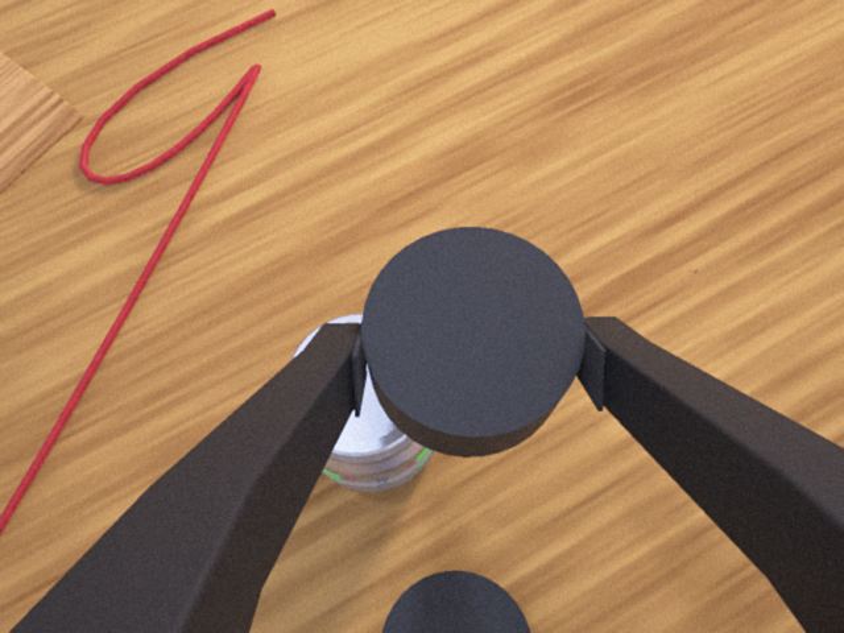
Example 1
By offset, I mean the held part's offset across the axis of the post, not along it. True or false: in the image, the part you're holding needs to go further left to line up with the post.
True
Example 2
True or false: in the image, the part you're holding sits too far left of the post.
False
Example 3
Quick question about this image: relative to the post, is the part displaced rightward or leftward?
It's displaced rightward.
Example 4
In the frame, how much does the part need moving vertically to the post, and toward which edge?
5.2 mm, toward the top edge
